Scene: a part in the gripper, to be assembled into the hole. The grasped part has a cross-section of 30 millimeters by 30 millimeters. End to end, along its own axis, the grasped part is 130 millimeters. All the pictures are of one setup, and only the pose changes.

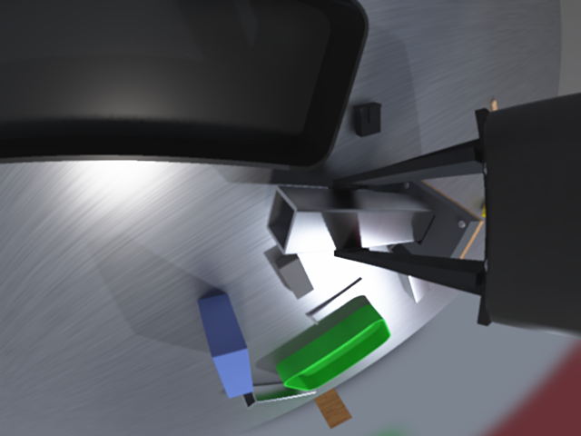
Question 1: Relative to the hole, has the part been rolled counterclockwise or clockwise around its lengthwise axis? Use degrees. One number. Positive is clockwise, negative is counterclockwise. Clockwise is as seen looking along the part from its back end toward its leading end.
-1
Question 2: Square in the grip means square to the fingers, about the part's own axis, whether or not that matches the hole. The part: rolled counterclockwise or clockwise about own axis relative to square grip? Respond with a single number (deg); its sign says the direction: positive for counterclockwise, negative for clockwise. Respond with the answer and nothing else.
-31
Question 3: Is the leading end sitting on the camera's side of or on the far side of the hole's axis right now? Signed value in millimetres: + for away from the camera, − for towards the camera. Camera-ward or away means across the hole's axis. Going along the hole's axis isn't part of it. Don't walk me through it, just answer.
-4
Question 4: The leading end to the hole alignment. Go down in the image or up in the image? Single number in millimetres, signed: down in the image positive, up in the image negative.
+4

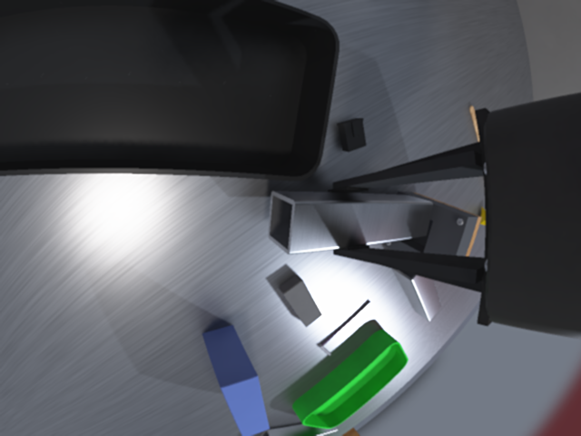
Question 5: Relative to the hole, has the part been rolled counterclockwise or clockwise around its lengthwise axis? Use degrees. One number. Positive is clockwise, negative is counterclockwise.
-3
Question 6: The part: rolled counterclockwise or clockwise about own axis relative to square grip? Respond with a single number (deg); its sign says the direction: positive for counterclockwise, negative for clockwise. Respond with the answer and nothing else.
-16
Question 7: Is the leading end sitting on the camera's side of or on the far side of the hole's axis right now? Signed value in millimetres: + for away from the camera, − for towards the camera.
-5
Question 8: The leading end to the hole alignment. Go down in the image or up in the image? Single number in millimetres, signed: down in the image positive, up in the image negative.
+14

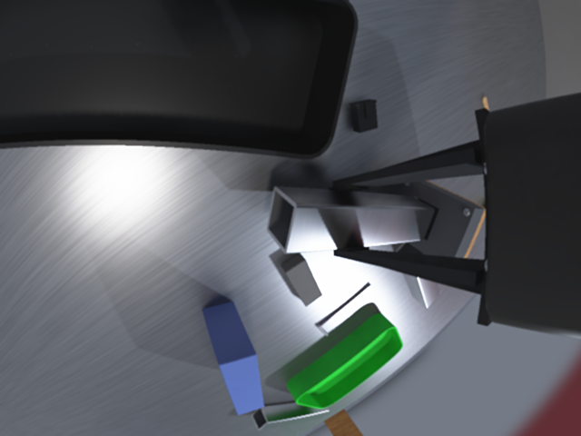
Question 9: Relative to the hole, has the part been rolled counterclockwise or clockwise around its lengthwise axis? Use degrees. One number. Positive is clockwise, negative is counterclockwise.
0
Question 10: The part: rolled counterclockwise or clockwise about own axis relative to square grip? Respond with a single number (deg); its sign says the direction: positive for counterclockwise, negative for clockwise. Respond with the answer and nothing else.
-25
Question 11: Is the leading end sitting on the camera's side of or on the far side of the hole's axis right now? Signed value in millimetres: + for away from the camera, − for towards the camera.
0
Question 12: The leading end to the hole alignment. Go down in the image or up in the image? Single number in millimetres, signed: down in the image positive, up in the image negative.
0

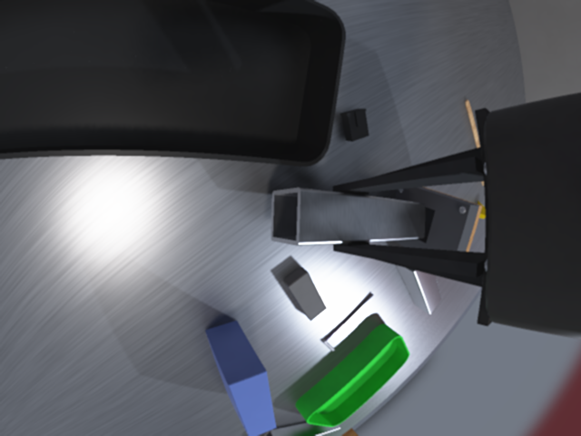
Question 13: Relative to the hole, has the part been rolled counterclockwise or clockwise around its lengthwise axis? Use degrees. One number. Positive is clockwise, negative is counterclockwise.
-17
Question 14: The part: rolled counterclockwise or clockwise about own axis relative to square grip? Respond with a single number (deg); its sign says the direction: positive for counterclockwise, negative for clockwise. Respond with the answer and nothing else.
-2
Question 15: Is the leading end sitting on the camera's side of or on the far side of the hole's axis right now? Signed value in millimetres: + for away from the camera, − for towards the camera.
+3
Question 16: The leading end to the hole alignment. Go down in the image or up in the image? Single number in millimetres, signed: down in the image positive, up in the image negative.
+1

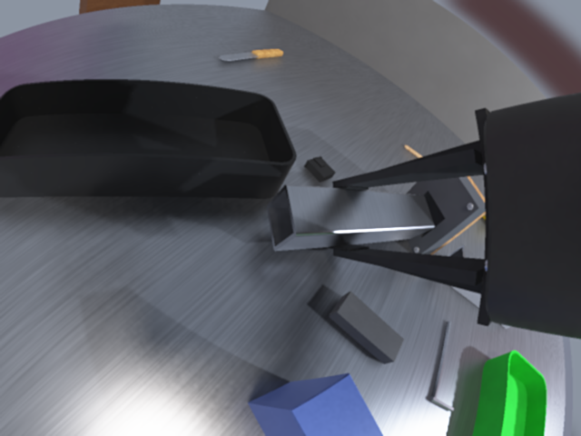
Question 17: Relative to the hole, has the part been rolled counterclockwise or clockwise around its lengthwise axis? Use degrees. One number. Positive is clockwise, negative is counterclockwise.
+13
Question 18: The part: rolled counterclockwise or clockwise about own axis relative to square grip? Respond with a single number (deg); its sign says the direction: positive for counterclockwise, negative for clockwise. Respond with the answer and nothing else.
+22
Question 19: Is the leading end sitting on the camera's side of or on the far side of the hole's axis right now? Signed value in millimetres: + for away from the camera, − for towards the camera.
+3
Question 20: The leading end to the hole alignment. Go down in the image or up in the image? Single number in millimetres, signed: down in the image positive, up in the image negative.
-3

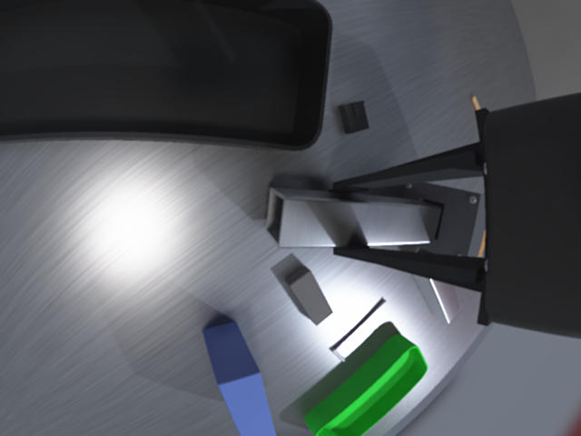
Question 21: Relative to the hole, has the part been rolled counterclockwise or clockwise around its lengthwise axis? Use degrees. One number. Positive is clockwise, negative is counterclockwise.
+2
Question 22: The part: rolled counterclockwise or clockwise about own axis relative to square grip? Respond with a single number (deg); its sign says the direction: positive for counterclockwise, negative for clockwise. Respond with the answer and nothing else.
-16
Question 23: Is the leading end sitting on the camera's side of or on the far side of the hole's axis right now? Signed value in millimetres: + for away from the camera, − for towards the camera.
+1
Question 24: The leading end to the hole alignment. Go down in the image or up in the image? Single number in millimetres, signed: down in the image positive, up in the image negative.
-2

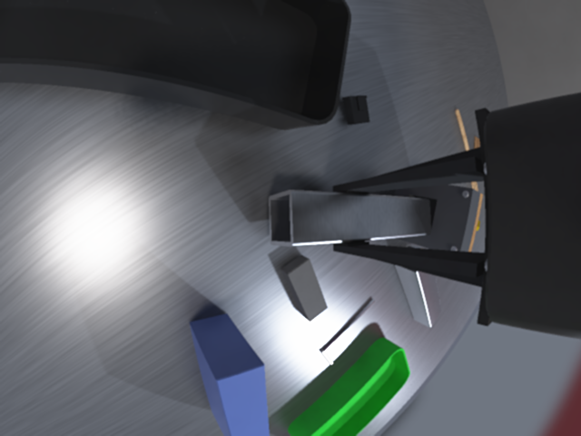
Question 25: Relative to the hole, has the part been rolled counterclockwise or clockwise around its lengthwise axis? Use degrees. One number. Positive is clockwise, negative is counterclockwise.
-14
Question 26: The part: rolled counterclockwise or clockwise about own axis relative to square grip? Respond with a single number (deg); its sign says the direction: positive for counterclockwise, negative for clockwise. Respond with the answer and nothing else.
+3
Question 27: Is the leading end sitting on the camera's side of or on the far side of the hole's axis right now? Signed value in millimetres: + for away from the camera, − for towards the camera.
+1
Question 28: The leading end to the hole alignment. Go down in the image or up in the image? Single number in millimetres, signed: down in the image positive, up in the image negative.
-4

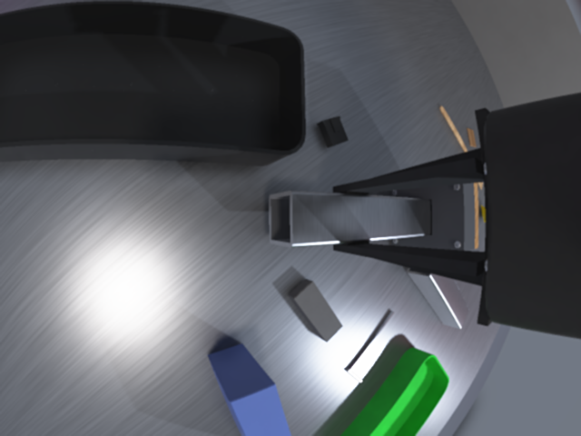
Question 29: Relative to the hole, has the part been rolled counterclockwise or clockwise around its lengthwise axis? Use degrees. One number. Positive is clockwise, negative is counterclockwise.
0
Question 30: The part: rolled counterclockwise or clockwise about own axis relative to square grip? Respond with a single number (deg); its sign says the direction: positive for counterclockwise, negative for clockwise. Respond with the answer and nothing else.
0
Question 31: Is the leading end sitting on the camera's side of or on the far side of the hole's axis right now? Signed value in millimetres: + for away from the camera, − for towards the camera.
0
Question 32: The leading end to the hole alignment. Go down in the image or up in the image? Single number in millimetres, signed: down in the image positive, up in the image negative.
0
